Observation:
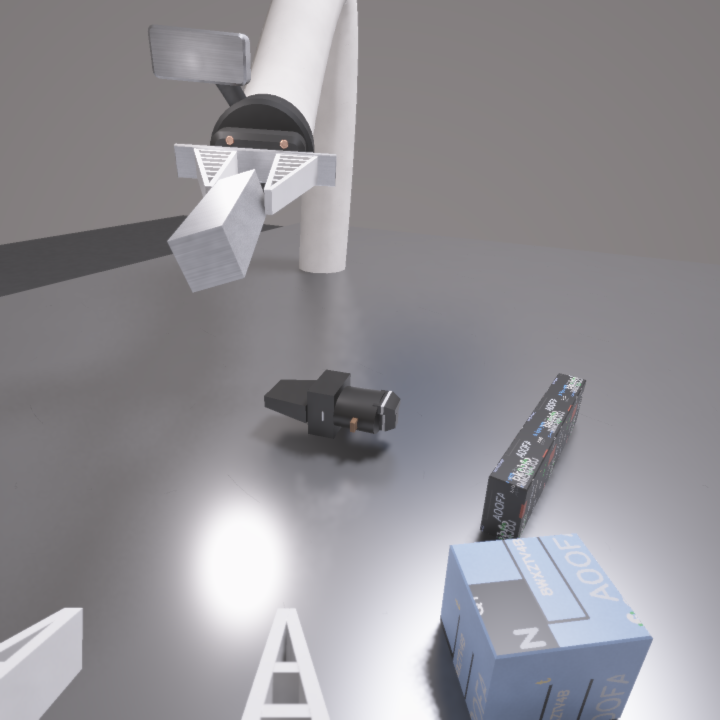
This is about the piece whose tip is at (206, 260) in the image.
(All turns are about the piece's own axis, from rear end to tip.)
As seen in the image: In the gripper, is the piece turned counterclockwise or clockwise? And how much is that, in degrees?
19.2° counterclockwise
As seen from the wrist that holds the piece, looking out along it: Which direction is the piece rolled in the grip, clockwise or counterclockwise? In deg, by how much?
19.2° clockwise
